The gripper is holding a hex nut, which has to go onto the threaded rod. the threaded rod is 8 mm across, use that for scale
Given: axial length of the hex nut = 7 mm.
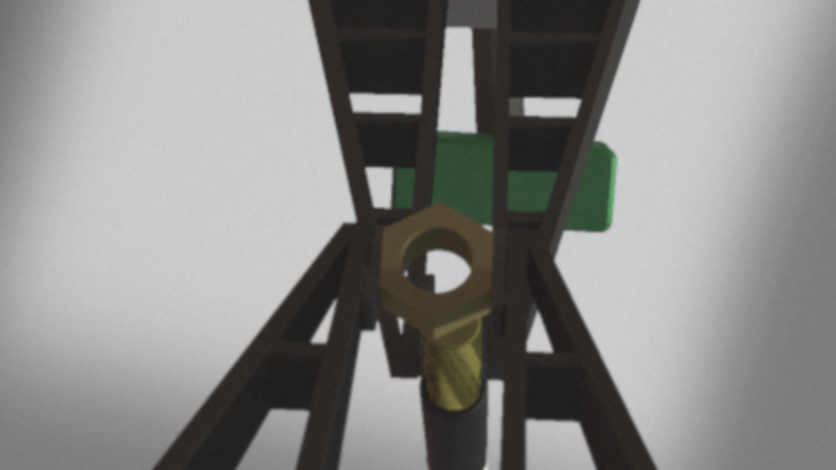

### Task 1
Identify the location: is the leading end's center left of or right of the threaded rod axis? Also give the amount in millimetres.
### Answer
Left, 1.3 mm
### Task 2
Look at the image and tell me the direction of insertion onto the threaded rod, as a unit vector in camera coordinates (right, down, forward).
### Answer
[-0.01, 0.40, 0.92]
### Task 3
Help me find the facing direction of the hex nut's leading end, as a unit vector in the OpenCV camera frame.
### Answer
[-0.01, 0.40, 0.92]
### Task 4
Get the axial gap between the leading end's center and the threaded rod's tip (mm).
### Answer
12.2 mm
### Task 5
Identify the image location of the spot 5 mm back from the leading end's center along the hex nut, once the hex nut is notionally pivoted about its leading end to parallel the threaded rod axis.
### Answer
(437, 265)
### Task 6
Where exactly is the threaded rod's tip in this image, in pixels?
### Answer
(450, 320)
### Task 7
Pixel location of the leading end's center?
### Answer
(438, 282)
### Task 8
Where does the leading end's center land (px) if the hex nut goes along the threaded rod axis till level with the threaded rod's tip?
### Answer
(440, 320)
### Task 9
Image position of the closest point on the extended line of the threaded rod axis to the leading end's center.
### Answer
(449, 282)
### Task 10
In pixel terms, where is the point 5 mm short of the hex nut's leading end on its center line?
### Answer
(437, 265)
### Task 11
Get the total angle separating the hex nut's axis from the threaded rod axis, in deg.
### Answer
0.0°
